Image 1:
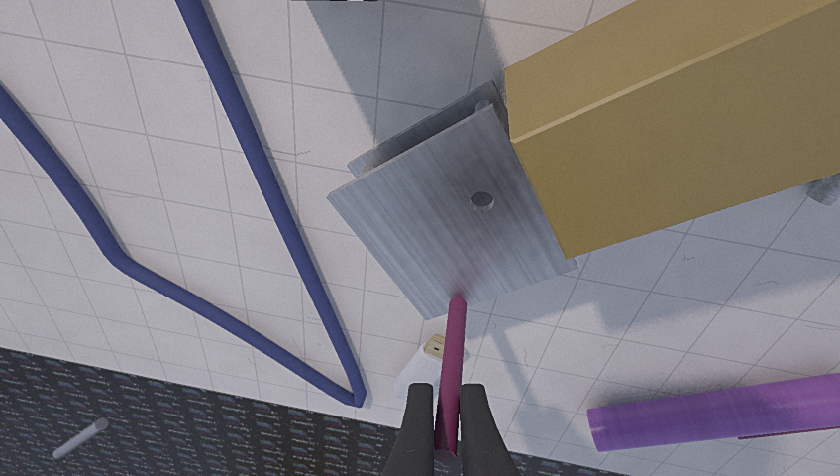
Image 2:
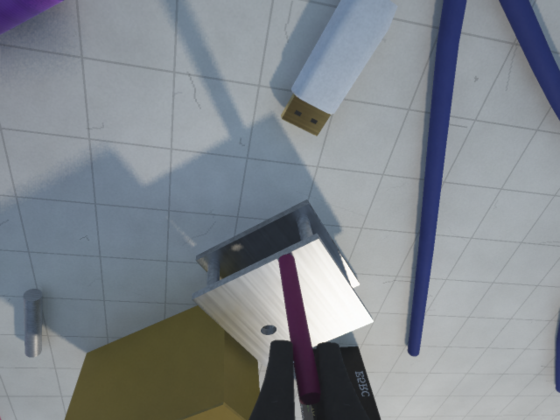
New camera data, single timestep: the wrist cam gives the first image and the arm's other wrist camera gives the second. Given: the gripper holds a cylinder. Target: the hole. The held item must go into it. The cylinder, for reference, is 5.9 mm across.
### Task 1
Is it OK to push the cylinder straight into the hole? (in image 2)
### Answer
Not yet. Shift the cylinder 10 mm left and 38 mm farther from the camera. Then guide it straight in.
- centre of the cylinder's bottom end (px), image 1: (457, 304)
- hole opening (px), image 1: (481, 202)
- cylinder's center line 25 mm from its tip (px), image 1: (452, 366)
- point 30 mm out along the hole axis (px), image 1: (478, 271)
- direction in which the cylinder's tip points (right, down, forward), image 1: [0.14, -0.58, 0.81]
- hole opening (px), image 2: (268, 330)
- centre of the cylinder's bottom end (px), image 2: (286, 260)
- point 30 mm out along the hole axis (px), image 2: (275, 400)
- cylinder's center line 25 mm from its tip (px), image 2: (296, 316)
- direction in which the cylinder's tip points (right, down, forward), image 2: [-0.11, -0.58, 0.81]
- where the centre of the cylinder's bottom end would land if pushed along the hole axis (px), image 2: (286, 260)
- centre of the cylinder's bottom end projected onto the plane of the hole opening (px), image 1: (457, 303)
